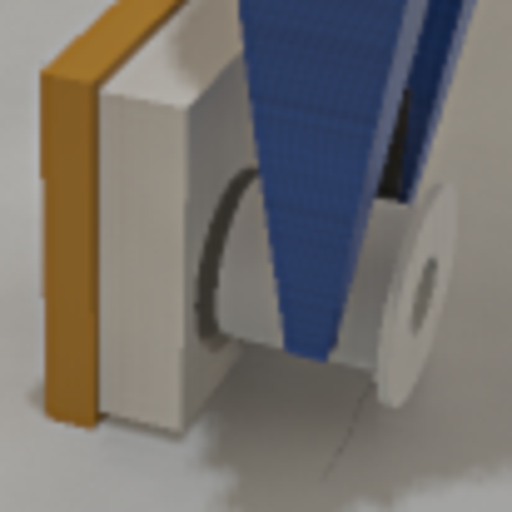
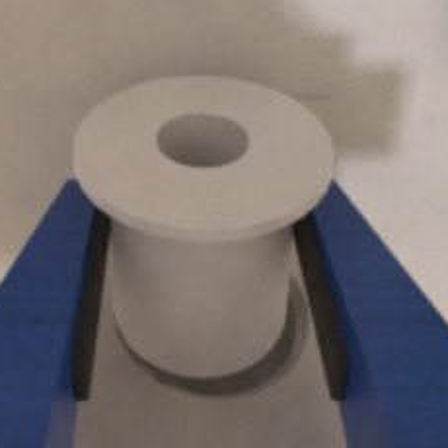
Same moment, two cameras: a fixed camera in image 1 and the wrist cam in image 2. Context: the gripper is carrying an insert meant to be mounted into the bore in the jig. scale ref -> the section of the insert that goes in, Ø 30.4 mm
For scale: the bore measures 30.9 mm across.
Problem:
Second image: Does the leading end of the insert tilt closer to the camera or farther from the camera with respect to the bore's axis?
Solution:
Closer
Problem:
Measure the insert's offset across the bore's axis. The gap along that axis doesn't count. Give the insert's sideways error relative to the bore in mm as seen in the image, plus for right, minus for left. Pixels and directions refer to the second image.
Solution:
-2 mm
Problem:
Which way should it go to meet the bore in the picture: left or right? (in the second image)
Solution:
Right
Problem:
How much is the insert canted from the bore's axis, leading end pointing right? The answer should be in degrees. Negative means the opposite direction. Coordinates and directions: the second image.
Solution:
+2
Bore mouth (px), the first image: (232, 260)
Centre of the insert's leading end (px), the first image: (245, 254)
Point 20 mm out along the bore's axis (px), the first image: (335, 282)
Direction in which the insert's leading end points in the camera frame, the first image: [-0.91, -0.25, 0.34]
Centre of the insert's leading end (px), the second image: (199, 299)
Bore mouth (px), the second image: (211, 304)
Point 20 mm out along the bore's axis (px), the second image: (217, 218)
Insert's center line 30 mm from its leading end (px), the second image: (202, 158)
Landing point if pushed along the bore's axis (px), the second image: (199, 306)
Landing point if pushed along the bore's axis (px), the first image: (236, 252)
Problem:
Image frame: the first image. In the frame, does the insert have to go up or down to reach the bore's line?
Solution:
It has to go down in the frame.
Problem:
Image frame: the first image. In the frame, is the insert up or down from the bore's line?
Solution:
It's up from the line in the frame.
